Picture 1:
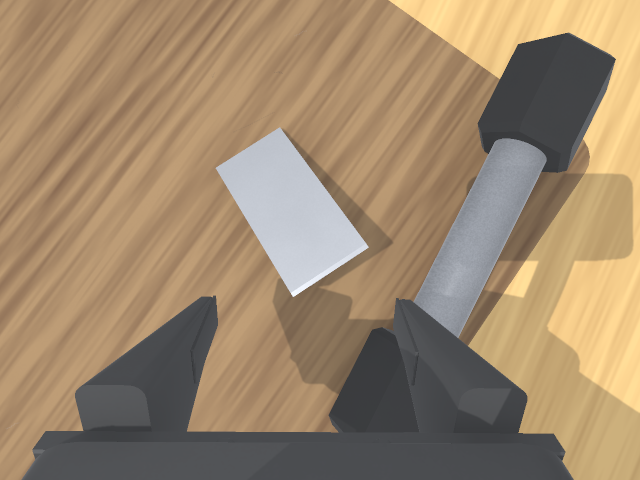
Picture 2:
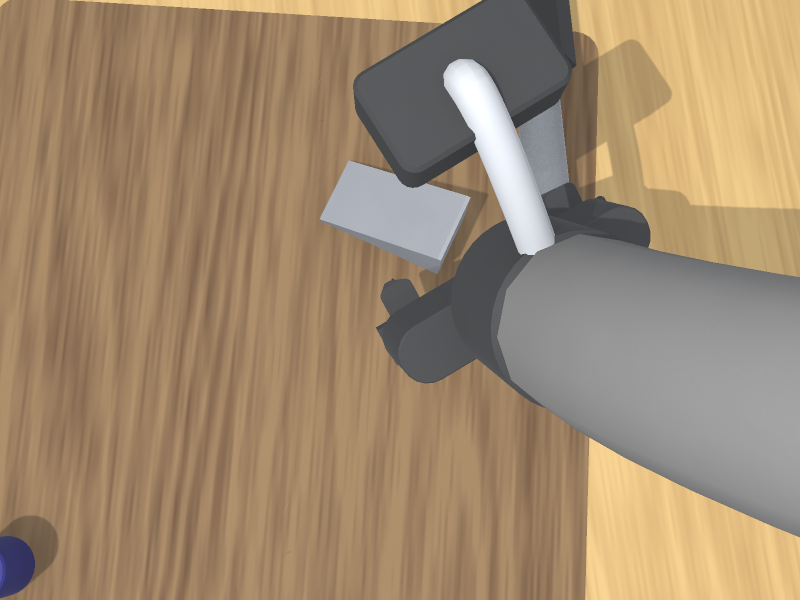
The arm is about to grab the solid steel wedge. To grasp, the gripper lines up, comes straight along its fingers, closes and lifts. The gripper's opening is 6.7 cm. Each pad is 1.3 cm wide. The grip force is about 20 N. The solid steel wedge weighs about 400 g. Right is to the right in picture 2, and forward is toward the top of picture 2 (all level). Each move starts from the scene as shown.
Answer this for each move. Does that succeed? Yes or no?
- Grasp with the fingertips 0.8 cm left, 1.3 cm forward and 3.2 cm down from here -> No
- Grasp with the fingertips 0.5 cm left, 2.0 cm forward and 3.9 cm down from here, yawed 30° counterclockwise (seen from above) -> Yes
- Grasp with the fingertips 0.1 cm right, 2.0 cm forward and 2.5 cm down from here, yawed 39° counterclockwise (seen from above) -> Yes
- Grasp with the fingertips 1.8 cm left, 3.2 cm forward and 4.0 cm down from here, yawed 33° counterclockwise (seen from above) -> Yes
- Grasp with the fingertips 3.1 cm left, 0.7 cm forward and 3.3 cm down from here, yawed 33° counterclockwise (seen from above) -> No
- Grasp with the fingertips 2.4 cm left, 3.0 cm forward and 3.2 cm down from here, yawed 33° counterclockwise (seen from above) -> Yes
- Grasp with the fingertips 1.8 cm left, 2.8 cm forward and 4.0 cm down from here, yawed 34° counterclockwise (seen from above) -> Yes
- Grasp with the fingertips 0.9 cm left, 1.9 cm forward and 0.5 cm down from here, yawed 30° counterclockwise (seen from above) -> No
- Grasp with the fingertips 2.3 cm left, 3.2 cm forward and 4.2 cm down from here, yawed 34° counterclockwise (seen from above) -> Yes
